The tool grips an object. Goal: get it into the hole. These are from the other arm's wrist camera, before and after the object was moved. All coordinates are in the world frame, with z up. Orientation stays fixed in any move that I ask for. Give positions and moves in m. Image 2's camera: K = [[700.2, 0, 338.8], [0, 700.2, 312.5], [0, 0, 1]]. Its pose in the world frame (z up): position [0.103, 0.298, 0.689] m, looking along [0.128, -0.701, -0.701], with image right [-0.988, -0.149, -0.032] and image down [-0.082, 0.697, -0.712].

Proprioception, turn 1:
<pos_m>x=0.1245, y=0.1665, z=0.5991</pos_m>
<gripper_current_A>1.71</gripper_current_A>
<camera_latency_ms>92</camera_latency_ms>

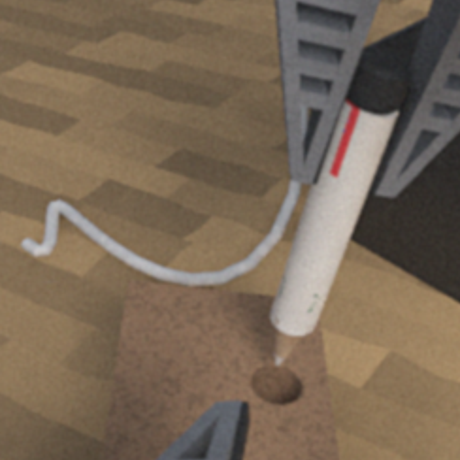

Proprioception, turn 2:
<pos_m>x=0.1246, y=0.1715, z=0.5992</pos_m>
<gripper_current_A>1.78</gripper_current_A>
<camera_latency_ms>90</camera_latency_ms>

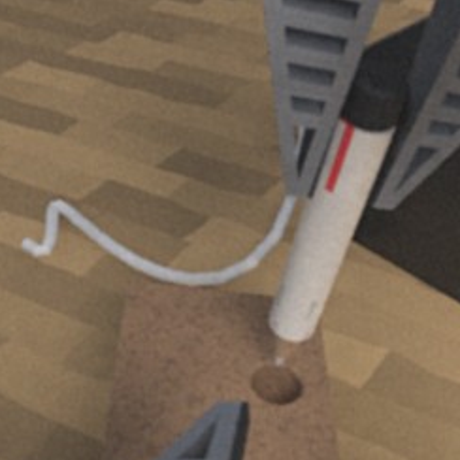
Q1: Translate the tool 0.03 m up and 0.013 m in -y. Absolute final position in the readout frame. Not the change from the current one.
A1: x=0.1246, y=0.1585, z=0.6292

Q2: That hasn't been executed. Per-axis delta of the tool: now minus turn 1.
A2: x=0.0001, y=0.0050, z=0.0001

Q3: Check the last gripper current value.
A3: 1.78 A
